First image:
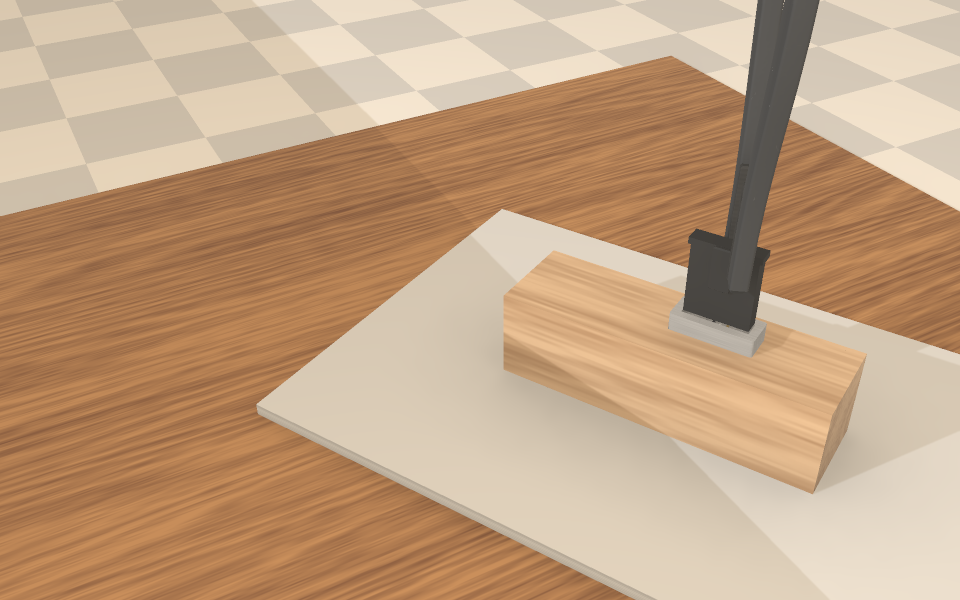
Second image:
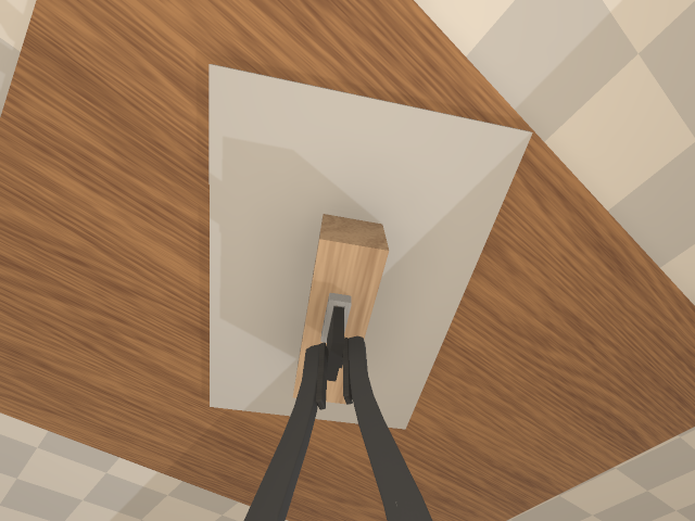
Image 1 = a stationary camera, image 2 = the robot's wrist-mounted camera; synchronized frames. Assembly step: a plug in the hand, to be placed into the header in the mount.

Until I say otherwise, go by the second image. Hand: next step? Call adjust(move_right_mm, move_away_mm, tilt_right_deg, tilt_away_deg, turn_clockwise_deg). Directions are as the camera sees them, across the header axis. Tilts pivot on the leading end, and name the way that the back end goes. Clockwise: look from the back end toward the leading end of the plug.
adjust(0.1, 0.1, 0, 0, 0)
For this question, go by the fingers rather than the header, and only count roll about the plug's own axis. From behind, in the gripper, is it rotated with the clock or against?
with
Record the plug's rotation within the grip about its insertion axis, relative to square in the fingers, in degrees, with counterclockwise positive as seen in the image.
-26°
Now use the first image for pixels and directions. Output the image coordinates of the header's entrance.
(717, 318)
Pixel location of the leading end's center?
(718, 317)
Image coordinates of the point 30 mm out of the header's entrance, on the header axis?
(731, 223)
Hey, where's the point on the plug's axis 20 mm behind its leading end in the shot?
(727, 255)
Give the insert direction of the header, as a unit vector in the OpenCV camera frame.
[0.02, 0.82, 0.58]
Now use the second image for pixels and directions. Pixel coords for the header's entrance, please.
(335, 323)
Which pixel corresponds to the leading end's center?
(335, 323)
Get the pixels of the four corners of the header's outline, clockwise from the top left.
(333, 305), (345, 306), (337, 340), (326, 338)
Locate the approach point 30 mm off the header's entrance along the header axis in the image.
(334, 374)
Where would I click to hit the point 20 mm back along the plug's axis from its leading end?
(334, 355)
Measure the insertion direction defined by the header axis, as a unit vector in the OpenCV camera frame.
[-0.01, -0.49, 0.87]
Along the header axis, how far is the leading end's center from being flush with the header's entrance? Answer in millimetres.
0.2 mm
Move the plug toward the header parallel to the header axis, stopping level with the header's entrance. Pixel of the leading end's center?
(335, 323)
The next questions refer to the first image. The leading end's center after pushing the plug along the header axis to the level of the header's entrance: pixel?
(718, 317)
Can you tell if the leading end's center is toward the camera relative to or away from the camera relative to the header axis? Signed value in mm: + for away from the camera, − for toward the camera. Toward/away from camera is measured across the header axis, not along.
0.1
